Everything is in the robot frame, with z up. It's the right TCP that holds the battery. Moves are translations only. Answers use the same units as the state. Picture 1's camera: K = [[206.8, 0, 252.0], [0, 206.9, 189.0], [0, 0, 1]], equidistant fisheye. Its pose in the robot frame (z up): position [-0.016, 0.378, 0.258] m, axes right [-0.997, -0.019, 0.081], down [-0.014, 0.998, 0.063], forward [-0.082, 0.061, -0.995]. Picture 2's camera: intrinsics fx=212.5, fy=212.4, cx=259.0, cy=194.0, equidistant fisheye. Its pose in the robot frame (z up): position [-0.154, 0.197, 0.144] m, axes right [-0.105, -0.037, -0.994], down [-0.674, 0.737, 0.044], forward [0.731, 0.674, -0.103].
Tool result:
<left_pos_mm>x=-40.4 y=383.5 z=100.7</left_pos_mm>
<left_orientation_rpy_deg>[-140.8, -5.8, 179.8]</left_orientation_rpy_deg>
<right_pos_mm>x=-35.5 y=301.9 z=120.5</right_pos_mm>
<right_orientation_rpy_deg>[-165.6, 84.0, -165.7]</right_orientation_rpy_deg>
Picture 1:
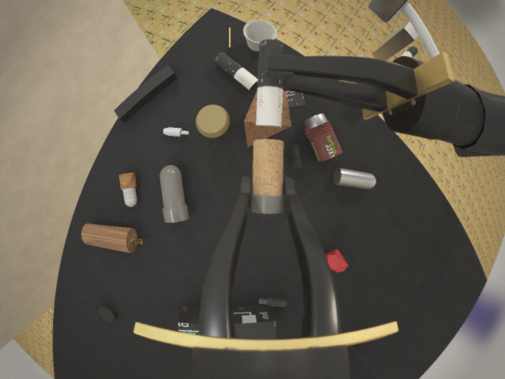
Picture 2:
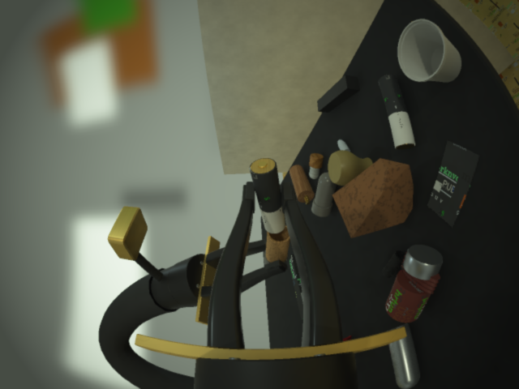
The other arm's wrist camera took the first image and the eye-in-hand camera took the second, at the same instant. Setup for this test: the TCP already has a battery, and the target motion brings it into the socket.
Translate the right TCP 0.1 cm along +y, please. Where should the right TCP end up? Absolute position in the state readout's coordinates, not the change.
x=-35.5 y=302.9 z=120.5
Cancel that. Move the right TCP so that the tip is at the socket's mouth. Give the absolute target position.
x=-36.3 y=312.4 z=115.6
